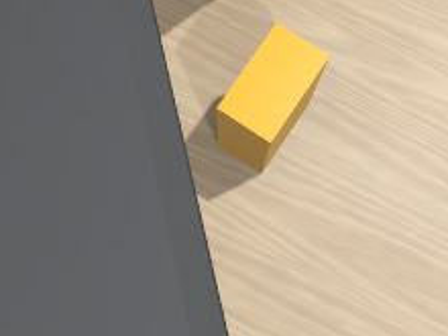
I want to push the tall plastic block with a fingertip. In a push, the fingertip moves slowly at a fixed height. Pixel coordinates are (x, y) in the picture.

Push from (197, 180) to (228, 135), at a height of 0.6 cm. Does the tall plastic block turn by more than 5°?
Yes.
